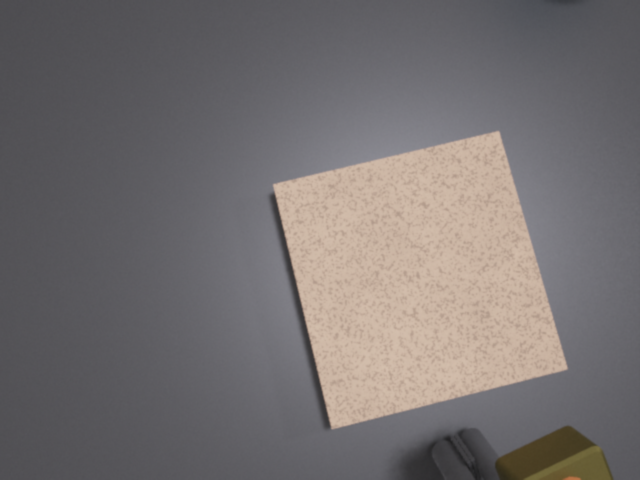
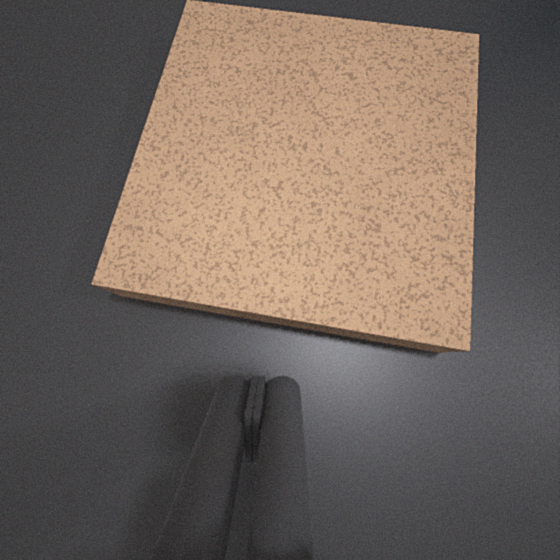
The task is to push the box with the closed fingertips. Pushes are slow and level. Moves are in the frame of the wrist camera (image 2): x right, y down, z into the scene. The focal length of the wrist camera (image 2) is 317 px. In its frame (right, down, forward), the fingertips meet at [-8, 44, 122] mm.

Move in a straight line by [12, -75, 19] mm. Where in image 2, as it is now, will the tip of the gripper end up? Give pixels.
[288, 212]

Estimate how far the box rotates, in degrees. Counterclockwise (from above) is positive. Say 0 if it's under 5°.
0

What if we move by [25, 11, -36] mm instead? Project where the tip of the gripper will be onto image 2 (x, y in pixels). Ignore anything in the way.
[343, 483]

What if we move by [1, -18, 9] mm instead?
[261, 344]

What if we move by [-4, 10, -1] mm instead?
[247, 422]

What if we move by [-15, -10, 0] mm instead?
[220, 368]

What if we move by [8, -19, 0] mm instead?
[280, 346]

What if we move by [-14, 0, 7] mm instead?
[225, 388]
